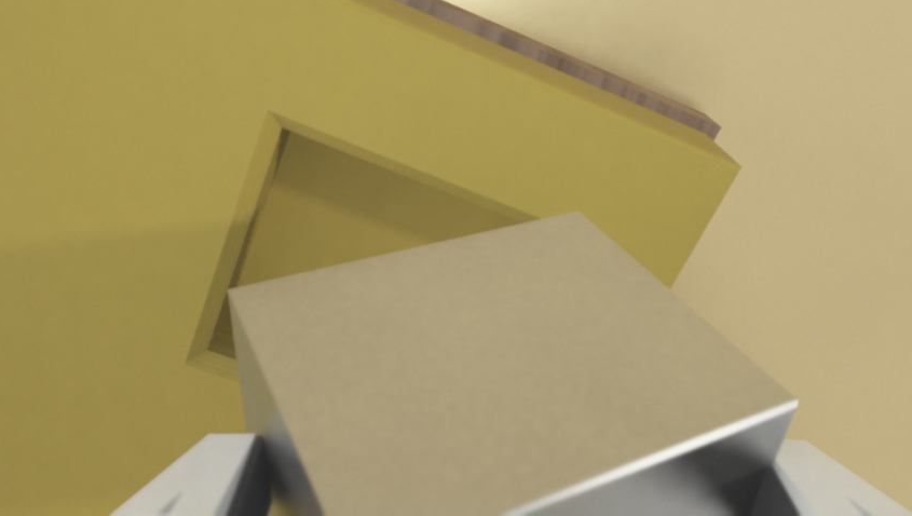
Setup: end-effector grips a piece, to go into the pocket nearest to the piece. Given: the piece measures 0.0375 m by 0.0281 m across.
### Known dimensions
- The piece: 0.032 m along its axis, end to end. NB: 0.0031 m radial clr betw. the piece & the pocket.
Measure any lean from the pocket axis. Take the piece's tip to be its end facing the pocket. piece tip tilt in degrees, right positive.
-28

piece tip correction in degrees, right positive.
28

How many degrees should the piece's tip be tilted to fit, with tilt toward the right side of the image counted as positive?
28°

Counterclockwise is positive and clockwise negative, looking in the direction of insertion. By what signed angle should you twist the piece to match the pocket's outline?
-22°

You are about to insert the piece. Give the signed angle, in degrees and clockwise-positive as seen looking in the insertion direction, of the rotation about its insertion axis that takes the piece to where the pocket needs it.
+22°

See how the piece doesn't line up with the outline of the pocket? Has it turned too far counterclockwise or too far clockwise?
counterclockwise

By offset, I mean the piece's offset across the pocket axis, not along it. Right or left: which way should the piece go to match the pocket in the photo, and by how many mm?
Left, 2.7 mm

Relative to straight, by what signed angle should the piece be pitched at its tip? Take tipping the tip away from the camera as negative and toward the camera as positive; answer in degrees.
-8°

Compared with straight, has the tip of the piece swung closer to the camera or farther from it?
closer

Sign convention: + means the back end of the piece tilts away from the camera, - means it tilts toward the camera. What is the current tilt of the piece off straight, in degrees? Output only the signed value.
+8

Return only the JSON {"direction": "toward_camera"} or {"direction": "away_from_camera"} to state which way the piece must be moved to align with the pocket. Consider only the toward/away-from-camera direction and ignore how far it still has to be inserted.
{"direction": "away_from_camera"}

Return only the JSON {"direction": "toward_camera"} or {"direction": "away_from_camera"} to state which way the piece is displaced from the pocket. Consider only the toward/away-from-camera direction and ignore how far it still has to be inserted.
{"direction": "toward_camera"}

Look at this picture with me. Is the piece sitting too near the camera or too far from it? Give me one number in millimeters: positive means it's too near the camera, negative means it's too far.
+5.1 mm
